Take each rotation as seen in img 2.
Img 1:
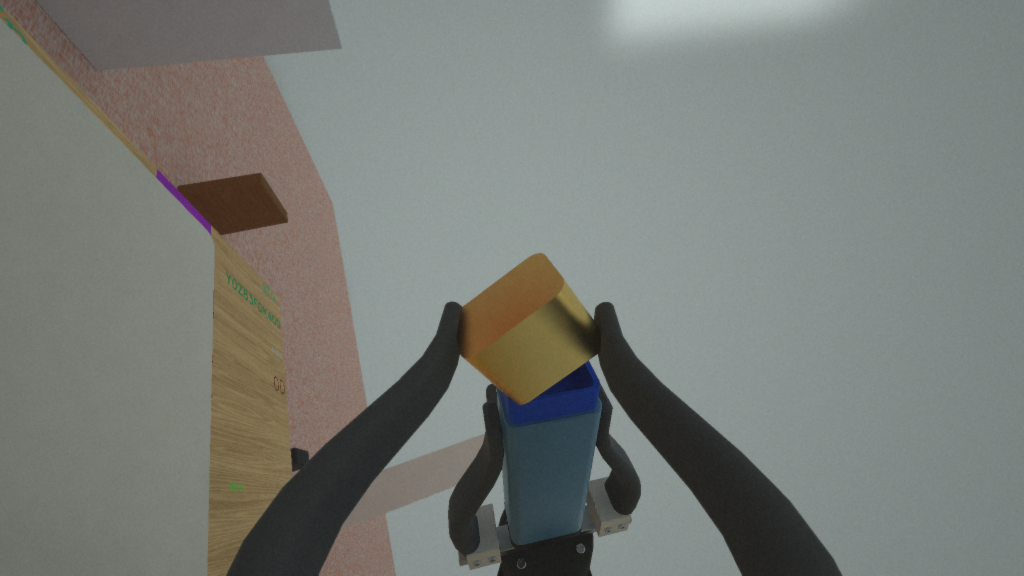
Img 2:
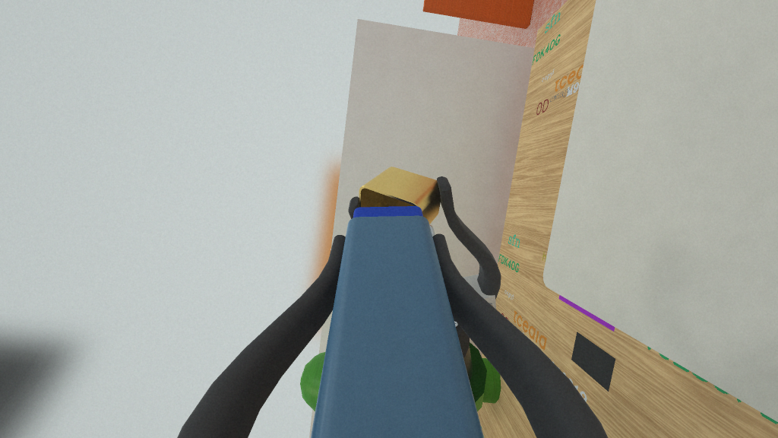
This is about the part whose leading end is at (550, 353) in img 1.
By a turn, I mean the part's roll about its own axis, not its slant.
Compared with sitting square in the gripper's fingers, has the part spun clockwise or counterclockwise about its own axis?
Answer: Clockwise
